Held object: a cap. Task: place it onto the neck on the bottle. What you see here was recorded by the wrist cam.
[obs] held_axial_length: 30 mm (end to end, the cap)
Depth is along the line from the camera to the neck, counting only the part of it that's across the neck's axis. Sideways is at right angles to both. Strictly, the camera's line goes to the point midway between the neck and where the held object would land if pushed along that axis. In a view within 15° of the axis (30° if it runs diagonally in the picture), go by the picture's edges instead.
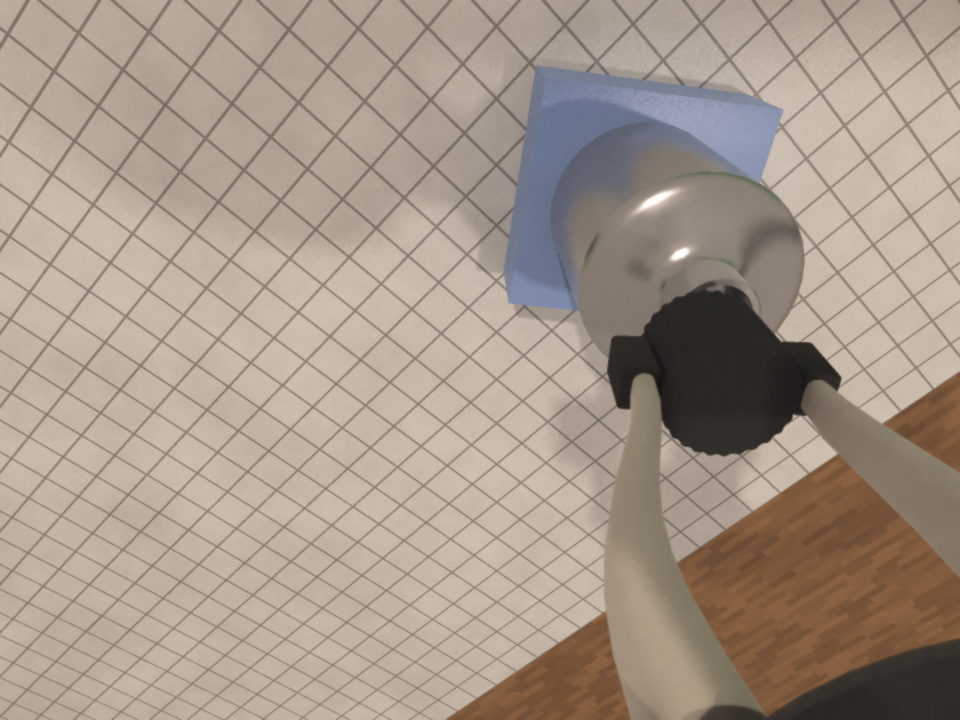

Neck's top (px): (716, 319)
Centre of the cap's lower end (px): (699, 347)
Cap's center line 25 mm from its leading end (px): (725, 388)
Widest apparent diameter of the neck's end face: 90 px
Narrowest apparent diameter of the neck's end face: 72 px
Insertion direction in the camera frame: [-0.03, -0.49, 0.87]
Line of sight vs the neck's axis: 33°
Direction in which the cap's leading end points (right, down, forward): [0.02, -0.44, 0.90]

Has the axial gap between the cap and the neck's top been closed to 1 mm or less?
No
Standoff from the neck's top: 16.2 mm
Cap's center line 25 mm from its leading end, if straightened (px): (729, 393)
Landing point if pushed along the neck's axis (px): (683, 322)

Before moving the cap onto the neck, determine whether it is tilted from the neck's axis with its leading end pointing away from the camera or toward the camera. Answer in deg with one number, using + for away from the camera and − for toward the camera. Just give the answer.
+5

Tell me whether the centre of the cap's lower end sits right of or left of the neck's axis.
Left

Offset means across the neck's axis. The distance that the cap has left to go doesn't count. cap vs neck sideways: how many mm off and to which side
8.6 mm, left
